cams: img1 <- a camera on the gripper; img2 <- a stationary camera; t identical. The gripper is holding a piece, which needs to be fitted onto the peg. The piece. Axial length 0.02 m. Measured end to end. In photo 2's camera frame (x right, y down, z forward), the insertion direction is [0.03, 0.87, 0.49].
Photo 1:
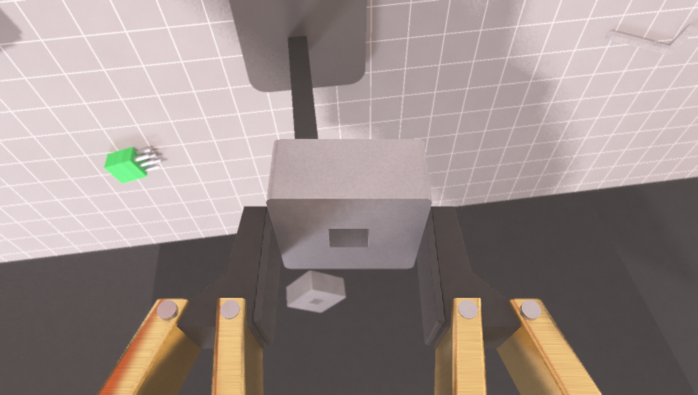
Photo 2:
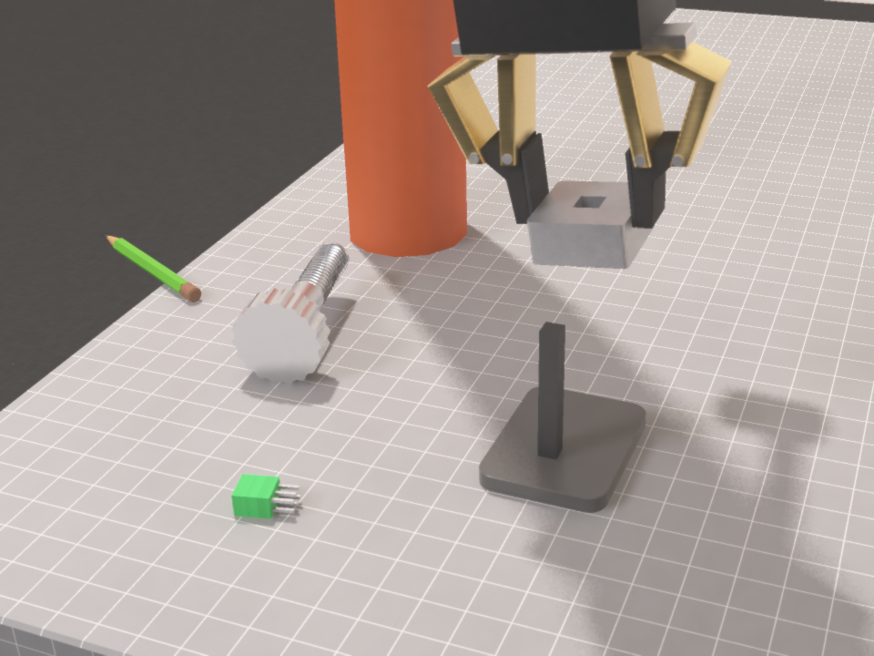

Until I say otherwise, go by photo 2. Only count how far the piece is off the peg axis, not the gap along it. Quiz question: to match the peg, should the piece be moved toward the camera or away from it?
Toward it
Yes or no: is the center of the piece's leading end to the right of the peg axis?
yes
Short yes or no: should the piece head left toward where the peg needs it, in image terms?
Yes
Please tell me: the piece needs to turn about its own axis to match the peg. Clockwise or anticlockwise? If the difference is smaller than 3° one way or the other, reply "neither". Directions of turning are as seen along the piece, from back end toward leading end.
neither
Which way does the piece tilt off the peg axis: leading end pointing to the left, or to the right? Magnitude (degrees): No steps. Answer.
right, 8°
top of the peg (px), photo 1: [307, 144]
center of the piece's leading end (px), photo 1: [349, 182]
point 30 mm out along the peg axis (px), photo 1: [313, 207]
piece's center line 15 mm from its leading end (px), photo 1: [349, 223]
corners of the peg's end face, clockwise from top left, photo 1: [294, 138], [318, 135], [319, 151], [297, 153]
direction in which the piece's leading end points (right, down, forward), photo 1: [0.00, -0.83, 0.55]
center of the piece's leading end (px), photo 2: [594, 244]
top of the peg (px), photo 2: [552, 328]
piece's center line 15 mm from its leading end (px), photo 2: [590, 212]
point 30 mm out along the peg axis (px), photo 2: [553, 266]
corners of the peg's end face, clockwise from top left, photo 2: [545, 321], [565, 325], [559, 334], [539, 331]
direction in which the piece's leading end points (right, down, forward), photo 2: [0.16, 0.87, 0.47]
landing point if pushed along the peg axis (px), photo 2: [591, 314]
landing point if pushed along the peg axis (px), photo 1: [337, 108]
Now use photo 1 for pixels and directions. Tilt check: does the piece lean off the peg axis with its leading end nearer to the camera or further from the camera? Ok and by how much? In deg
nearer, 2°
